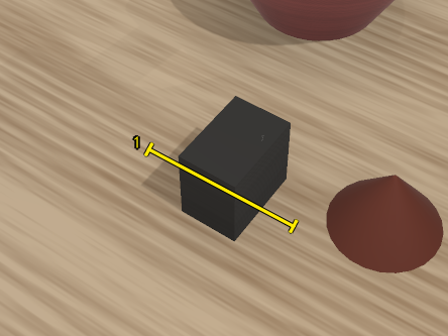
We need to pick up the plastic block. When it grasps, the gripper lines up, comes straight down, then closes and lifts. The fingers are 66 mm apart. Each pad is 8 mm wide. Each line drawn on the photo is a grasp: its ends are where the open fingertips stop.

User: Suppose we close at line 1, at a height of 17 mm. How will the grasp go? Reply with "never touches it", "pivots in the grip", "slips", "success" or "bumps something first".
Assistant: success
